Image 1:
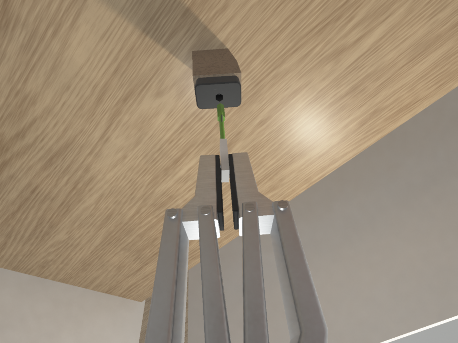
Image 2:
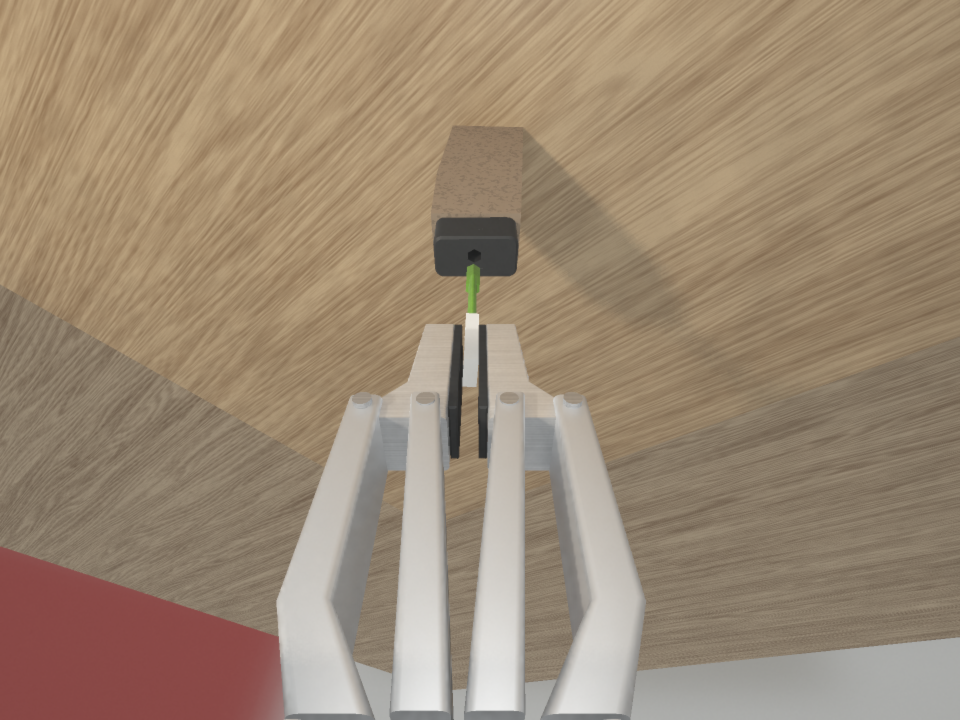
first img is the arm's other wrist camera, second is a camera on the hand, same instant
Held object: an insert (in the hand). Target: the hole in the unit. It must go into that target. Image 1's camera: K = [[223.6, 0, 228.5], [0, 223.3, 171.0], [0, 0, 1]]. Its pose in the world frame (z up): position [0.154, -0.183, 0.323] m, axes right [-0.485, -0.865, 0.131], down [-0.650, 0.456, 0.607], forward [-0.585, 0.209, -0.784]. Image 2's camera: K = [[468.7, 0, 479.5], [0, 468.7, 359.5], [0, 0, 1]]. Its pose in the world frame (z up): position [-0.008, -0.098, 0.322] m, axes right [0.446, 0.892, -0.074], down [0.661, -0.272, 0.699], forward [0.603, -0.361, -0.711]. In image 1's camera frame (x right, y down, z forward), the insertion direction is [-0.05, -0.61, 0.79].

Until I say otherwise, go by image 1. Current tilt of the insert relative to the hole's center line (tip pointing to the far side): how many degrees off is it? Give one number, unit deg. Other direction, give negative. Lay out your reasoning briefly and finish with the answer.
Tip at (220, 104)
50 mm back along its center line: (223, 145)
If it were straight, that would be at (222, 135)
The difference has a component of 11.0 px to the far side
At about 1.37 px/mm, that's 11.0 / 1.37 = 8.0 mm
Its tail end leans asin(8.0 / 50) = 9° that way, so its tip points to the near side
So: -9
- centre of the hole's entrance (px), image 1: (219, 97)
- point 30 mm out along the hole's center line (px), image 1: (220, 111)
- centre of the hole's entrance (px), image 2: (474, 256)
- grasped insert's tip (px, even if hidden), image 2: (473, 267)
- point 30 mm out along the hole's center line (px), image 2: (473, 295)
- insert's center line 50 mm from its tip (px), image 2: (471, 327)
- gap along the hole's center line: 12.1 mm
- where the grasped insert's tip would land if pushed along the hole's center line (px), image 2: (473, 252)
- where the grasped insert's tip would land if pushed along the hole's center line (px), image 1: (220, 99)
